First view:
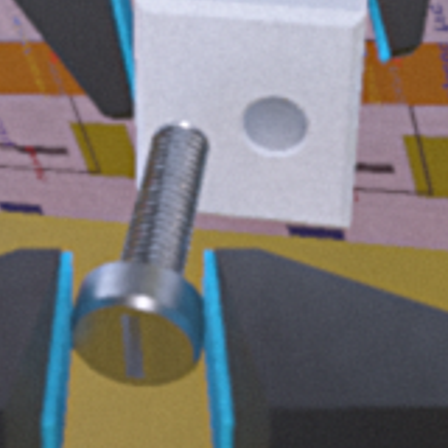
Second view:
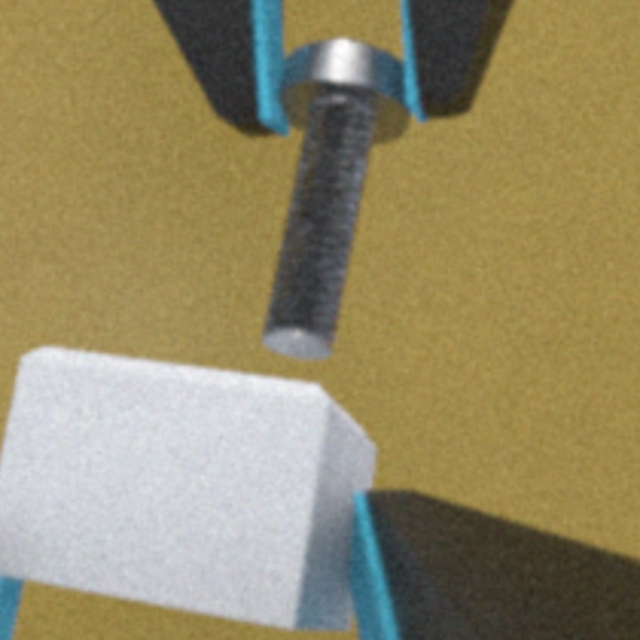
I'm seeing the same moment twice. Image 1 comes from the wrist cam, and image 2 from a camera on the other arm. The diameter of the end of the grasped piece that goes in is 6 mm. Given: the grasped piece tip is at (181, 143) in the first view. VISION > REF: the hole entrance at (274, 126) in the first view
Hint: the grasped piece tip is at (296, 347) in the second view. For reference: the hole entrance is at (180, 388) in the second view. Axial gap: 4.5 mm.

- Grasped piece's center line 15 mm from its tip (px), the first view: (154, 255)
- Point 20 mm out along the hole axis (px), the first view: (253, 252)
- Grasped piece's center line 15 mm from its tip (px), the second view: (330, 177)
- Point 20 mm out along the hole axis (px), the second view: (223, 151)
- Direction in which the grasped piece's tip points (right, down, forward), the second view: [-0.21, 0.91, -0.36]
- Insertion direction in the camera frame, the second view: [-0.17, 0.96, -0.23]
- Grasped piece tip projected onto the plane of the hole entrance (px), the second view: (287, 403)
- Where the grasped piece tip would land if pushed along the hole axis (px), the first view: (188, 118)

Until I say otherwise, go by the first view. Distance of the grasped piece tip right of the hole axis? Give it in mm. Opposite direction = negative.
-8.7

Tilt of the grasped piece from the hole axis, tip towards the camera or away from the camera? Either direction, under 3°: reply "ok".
Towards

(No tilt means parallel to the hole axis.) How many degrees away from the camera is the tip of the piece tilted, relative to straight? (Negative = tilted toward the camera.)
-8°
